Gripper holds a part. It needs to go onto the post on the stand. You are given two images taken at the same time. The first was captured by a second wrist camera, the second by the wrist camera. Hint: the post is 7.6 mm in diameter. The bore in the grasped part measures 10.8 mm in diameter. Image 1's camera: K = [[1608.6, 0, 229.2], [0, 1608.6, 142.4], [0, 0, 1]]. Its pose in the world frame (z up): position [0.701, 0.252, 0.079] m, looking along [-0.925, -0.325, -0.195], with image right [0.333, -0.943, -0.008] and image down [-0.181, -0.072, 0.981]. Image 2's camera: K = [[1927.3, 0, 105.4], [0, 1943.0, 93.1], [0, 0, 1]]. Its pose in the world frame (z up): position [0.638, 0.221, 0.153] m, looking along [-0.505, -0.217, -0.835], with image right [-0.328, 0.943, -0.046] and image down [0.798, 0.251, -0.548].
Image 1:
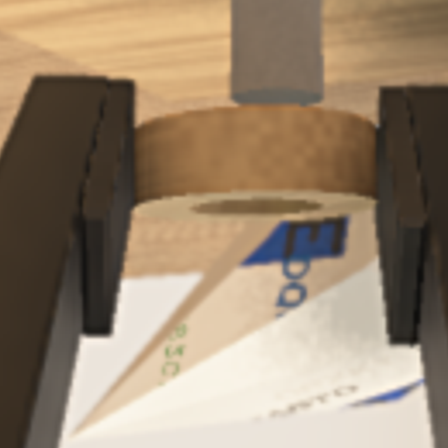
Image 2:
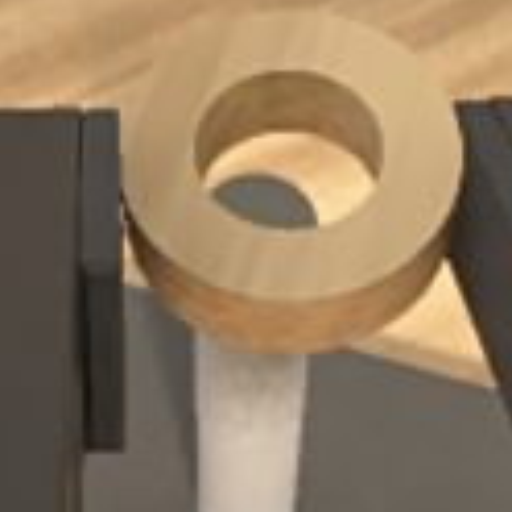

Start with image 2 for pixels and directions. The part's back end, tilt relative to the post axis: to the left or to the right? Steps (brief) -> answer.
Leading end at (288, 208)
10 mm back along its center line: (288, 113)
If it were straight, that would be at (293, 117)
The difference has a component of 5.7 px to the left
At about 18.17 px/mm, that's 5.7 / 18.17 = 0.3 mm
Its back end leans asin(0.3 / 10) = 2° that way, so its leading end points to the right
So: Left

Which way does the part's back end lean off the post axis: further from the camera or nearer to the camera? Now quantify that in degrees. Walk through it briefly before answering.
Leading end at (288, 208)
10 mm back along its center line: (288, 113)
If it were straight, that would be at (293, 117)
The difference has a component of 4.0 px further from the camera
At about 15.35 px/mm, that's 4.0 / 15.35 = 0.3 mm
Its back end leans asin(0.3 / 10) = 2° that way, so its leading end points nearer to the camera
So: Further, 2 degrees

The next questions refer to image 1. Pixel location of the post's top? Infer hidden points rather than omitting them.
(276, 98)

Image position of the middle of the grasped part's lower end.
(254, 127)

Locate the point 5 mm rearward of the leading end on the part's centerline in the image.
(255, 188)

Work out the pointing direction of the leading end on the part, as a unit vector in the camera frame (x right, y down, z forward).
[-0.02, -0.99, 0.17]

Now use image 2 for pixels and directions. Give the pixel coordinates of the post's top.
(256, 226)

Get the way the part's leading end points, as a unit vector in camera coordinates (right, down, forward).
[0.07, 0.57, 0.82]

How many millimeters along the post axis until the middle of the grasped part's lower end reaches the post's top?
2.4 mm

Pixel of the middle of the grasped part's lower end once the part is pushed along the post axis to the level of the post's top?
(286, 228)

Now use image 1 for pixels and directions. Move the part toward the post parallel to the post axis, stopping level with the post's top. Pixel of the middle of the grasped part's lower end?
(254, 98)
